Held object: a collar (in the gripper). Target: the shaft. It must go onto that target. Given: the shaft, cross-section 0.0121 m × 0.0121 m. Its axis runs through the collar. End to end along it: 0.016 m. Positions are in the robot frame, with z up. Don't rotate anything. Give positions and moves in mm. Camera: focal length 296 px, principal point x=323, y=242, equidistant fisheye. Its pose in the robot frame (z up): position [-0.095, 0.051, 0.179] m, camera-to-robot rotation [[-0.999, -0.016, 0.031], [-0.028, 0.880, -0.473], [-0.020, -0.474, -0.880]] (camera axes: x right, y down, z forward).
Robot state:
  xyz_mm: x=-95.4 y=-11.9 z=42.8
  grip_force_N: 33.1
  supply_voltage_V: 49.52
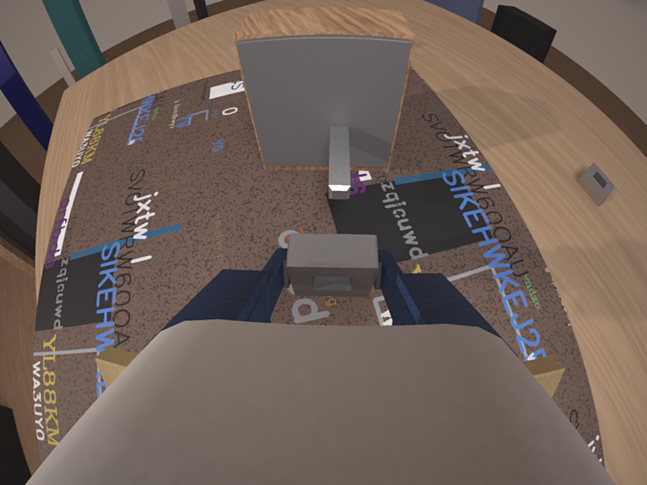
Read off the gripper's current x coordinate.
-95.4 mm

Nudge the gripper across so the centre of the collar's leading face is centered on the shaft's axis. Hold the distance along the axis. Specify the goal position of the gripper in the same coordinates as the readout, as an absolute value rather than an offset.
x=-98.7 y=-11.9 z=39.0

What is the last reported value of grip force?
33.1 N

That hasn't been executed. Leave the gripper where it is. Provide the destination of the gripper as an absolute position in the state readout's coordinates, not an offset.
x=-95.4 y=-11.9 z=42.8
